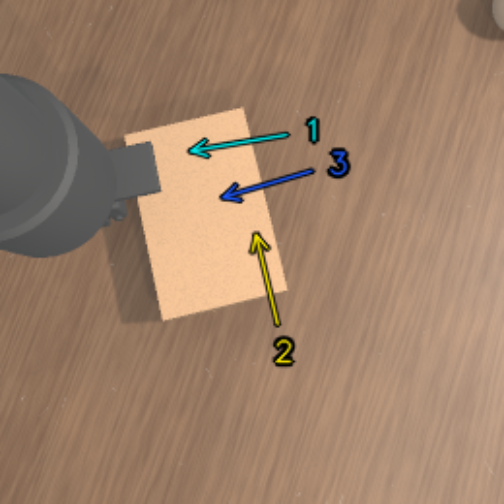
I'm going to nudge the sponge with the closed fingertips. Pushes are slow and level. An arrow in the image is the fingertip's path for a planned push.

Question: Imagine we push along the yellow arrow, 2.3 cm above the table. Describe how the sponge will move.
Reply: It slides, and turns counterclockwise by about 10° (seen from above).
